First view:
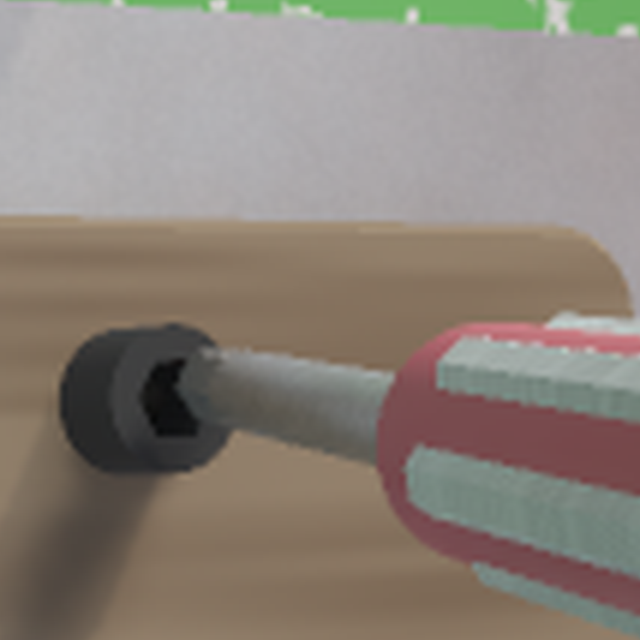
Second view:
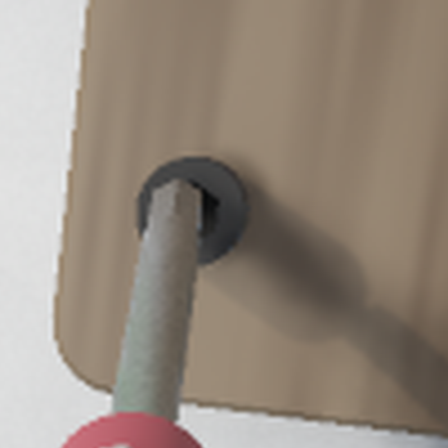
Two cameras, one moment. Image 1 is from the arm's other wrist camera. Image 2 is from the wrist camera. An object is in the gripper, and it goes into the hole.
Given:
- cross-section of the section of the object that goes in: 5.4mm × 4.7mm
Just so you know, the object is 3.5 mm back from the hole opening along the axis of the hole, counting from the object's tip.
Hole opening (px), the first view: [175, 398]
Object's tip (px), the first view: [211, 383]
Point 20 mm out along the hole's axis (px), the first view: [335, 388]
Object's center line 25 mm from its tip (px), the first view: [308, 404]
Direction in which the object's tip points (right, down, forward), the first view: [-0.25, 0.05, 0.97]
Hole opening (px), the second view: [189, 212]
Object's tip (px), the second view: [177, 204]
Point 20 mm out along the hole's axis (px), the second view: [167, 220]
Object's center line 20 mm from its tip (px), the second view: [165, 284]
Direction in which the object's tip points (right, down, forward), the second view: [0.12, -0.54, 0.83]
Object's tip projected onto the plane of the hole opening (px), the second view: [181, 203]
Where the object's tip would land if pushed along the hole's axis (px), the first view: [185, 385]
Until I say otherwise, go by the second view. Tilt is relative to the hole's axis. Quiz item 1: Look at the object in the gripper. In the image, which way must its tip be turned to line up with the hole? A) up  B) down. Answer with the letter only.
B
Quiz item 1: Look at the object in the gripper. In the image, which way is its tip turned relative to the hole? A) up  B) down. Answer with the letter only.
A
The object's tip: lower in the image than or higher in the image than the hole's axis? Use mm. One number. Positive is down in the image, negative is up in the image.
-1
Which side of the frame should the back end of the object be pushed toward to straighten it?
Left
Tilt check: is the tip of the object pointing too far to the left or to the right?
left
